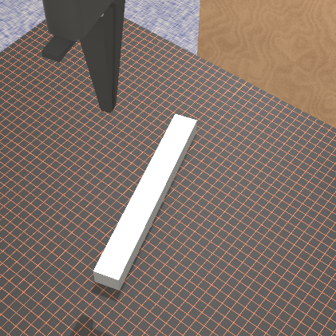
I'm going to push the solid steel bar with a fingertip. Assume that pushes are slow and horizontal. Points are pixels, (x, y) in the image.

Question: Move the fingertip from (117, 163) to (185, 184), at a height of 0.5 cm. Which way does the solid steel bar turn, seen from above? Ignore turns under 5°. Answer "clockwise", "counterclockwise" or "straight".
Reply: clockwise
